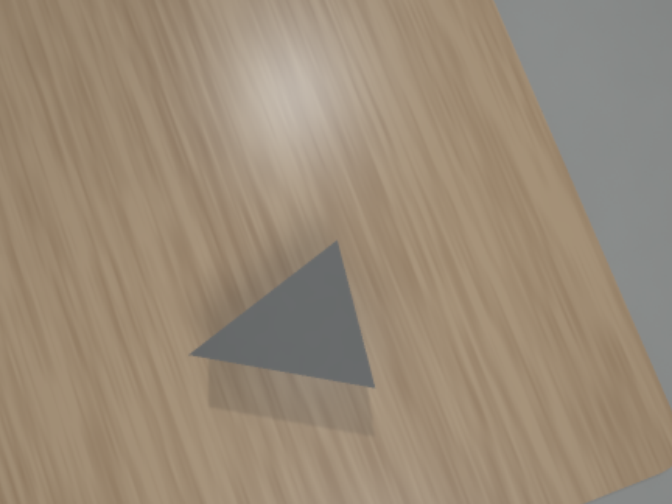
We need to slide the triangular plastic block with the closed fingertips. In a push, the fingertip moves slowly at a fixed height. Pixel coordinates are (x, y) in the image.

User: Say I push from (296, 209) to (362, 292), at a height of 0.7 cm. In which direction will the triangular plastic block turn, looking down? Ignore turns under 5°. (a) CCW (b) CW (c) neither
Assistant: b
